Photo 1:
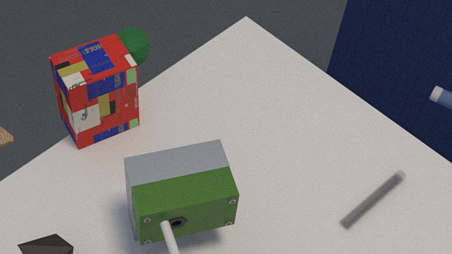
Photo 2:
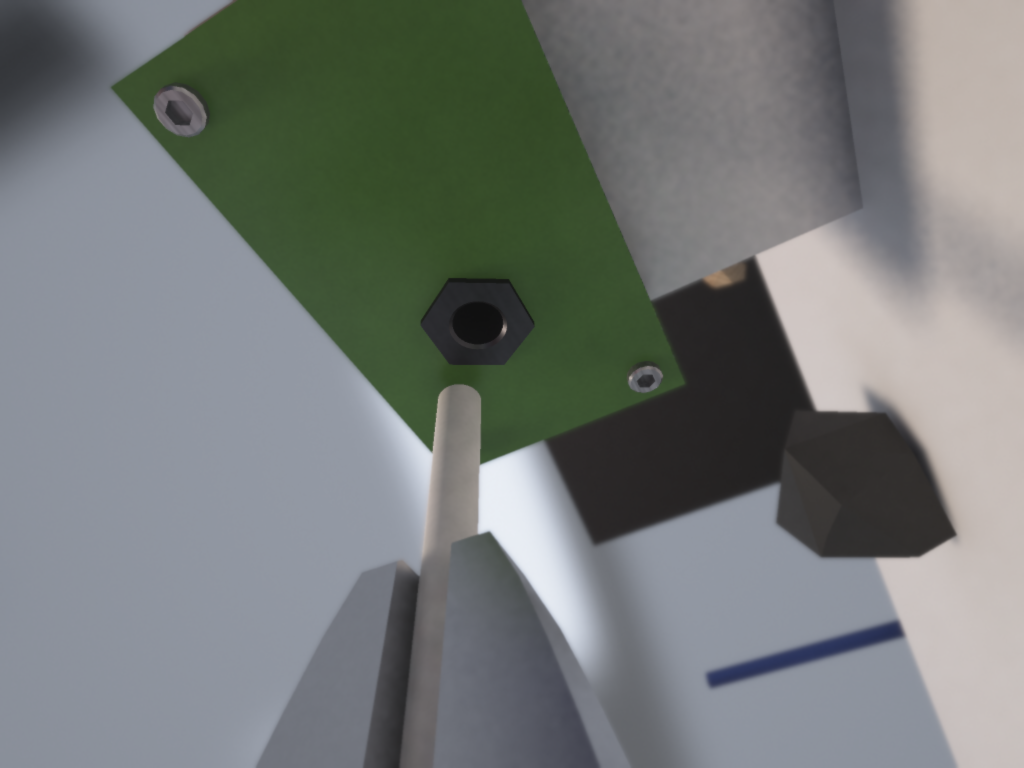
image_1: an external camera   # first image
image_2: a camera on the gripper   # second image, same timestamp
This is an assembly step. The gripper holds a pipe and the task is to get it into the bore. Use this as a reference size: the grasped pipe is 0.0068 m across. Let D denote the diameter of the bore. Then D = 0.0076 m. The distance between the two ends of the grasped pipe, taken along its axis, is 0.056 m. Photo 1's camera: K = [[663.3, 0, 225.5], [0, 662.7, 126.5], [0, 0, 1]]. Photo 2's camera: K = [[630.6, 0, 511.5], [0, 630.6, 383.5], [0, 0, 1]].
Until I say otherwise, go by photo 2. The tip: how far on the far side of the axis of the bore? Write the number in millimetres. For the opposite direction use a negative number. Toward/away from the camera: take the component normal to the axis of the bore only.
13
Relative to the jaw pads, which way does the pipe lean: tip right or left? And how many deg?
right, 1°
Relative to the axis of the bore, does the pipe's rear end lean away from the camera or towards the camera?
towards
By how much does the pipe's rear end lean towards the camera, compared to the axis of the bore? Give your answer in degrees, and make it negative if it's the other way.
2
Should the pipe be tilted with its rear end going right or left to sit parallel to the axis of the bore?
right
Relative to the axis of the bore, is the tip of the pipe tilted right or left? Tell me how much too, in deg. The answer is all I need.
right, 2°
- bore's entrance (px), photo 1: (176,223)
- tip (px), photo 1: (164,223)
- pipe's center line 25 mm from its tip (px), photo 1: (174,252)
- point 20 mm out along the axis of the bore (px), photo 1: (183,247)
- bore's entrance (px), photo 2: (478,325)
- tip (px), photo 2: (459,401)
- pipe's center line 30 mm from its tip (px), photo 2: (449,558)
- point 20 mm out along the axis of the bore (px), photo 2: (481,418)
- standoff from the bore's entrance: 2 mm
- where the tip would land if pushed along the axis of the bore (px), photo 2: (459,392)
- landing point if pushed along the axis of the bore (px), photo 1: (163,220)
